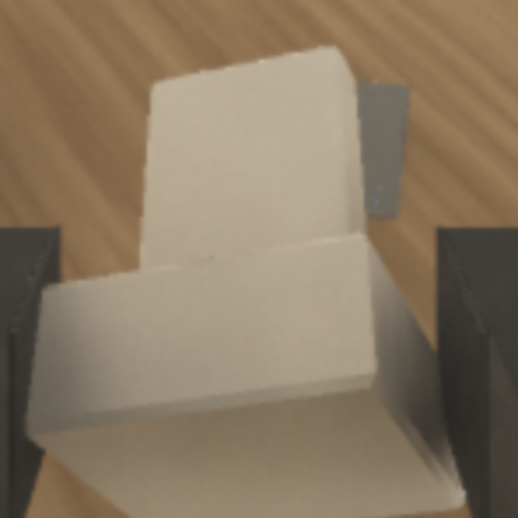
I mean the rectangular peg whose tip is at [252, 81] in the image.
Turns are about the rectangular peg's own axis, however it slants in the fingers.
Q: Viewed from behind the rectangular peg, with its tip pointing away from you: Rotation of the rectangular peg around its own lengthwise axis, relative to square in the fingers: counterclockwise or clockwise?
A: counterclockwise
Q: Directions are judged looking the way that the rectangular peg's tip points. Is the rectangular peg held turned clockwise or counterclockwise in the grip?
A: counterclockwise
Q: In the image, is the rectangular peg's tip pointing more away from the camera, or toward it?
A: away
